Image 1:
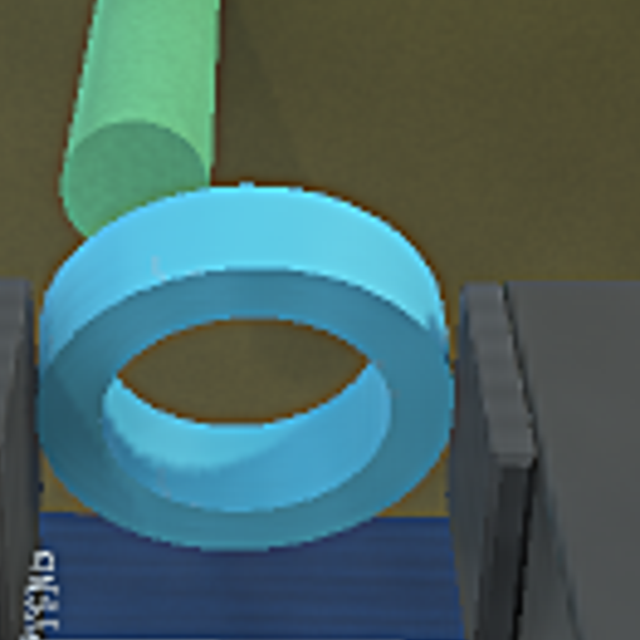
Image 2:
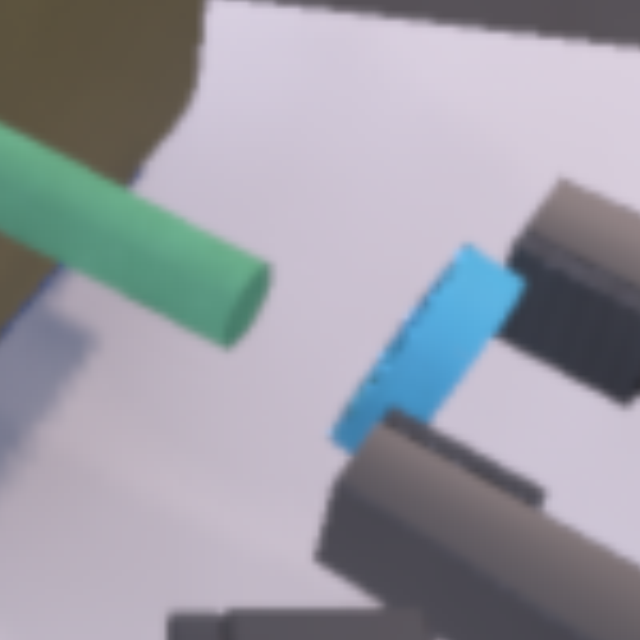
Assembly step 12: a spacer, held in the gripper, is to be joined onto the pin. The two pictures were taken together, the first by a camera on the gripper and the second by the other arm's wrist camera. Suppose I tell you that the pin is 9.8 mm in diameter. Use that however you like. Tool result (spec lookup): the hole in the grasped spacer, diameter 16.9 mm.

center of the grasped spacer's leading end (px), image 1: (240, 334)
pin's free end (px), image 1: (135, 190)
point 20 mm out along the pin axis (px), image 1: (117, 340)
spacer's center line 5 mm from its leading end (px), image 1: (244, 395)
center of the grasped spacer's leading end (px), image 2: (396, 341)
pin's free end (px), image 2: (248, 307)
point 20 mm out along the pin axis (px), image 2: (419, 396)
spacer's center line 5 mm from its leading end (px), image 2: (436, 369)
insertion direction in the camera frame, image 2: [-0.83, -0.49, 0.28]
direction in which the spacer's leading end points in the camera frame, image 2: [-0.82, -0.57, -0.01]
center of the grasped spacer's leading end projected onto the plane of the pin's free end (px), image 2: (281, 281)
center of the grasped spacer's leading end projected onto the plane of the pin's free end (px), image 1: (242, 231)
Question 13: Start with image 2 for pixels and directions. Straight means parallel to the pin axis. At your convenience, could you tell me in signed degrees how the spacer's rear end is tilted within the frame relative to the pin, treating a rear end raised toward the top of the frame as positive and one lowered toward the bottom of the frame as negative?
-8°
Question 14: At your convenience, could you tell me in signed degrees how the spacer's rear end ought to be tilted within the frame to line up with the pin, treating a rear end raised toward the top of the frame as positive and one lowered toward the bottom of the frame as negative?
+8°
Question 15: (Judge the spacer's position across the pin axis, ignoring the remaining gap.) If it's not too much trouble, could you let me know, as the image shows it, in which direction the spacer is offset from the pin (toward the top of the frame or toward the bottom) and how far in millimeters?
Toward the top of the frame, 3.8 mm
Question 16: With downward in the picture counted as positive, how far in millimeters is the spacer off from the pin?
-3.8 mm
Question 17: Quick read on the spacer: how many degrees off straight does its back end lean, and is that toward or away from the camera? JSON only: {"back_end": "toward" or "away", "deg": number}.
{"back_end": "away", "deg": 15}
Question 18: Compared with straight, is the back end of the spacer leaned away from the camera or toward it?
Away from the camera
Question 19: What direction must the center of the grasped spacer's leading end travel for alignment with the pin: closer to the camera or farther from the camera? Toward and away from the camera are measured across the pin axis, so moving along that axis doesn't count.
closer
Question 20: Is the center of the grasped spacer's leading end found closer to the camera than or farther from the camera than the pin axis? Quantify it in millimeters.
farther, 6.6 mm
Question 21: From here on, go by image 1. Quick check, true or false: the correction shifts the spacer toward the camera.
True
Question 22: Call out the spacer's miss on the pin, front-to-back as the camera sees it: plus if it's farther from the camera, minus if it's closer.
+2.5 mm
